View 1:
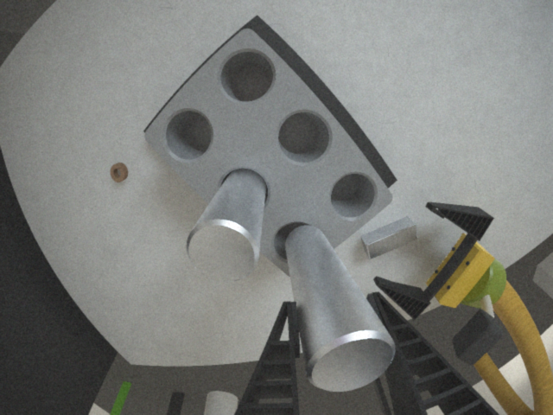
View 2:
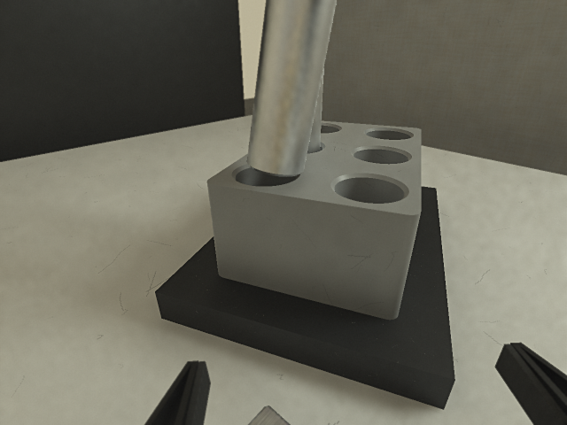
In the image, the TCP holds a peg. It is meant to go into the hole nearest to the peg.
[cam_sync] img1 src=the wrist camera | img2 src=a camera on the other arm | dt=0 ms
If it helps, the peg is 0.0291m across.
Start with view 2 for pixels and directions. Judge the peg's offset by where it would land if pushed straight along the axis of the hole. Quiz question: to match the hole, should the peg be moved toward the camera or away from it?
Away from it
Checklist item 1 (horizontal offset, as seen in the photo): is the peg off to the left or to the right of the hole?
Right
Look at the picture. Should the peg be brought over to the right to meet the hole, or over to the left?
left
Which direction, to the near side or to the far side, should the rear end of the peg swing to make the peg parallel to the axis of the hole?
near side
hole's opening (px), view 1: (296, 244)
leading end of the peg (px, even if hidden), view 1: (305, 244)
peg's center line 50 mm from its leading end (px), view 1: (318, 277)
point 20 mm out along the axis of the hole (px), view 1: (298, 259)
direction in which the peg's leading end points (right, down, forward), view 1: [-0.05, -0.18, 0.98]
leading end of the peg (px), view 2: (275, 168)
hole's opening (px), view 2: (266, 172)
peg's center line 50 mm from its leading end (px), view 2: (291, 60)
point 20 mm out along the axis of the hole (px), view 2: (264, 135)
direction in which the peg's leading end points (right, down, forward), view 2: [-0.16, 0.90, 0.40]
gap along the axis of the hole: 4.4 mm
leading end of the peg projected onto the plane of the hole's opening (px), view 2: (275, 176)
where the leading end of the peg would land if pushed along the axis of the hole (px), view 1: (304, 241)
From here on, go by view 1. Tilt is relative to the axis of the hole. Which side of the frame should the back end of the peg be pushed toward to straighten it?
Left
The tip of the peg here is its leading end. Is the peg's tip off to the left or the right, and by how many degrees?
The left, 3°
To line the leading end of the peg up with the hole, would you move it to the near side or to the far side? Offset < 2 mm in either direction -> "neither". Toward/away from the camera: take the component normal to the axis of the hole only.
neither
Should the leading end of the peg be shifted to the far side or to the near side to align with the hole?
far side
